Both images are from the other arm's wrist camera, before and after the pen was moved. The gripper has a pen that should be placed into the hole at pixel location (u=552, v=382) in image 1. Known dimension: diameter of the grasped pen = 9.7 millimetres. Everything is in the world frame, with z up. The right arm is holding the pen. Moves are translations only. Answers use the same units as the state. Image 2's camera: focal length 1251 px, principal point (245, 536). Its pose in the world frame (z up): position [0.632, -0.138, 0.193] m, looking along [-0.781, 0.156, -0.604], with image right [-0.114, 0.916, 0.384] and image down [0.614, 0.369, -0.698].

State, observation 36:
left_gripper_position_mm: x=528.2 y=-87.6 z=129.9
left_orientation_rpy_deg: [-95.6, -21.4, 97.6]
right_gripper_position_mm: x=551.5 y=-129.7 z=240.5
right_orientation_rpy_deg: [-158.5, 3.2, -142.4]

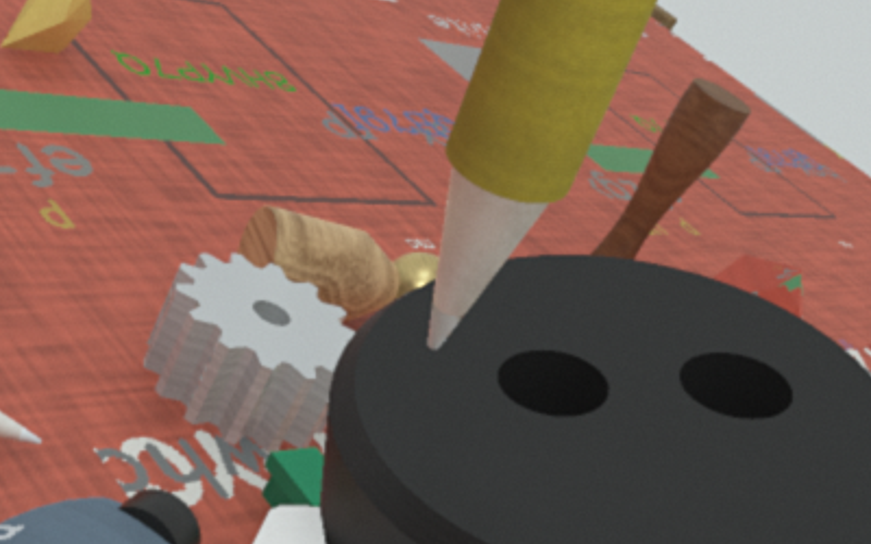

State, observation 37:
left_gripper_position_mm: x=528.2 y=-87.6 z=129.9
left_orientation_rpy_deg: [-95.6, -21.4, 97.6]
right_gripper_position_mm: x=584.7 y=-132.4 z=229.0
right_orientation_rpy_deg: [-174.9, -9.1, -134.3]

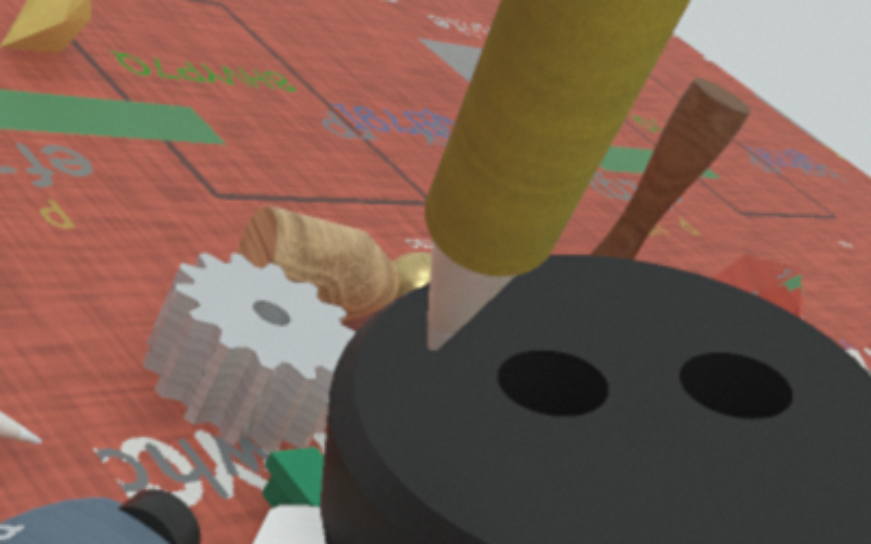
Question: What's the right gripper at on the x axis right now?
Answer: 584.7 mm

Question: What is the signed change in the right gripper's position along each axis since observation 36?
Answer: x=33.2 y=-2.7 z=-11.5

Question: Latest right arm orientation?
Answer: [-174.9, -9.1, -134.3]
